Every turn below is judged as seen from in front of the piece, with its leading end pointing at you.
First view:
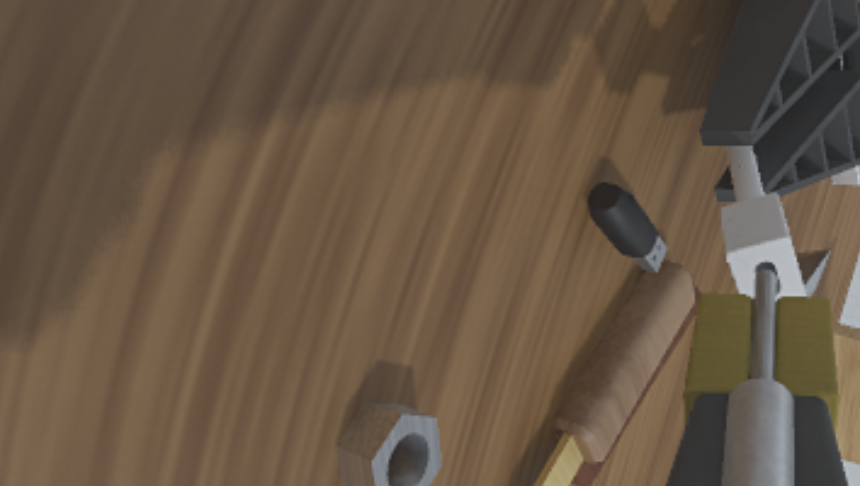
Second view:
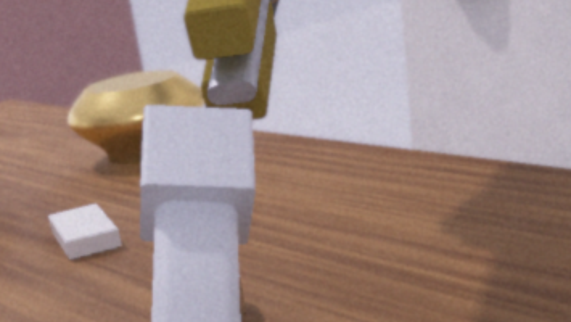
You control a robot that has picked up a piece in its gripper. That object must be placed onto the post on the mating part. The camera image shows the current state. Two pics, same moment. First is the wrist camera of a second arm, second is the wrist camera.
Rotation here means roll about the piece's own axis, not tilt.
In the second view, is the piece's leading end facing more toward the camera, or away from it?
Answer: away
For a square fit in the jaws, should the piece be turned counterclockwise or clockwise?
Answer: clockwise
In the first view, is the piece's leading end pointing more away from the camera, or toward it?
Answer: toward
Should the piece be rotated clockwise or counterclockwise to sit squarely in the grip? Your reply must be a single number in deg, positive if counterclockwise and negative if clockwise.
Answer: -3
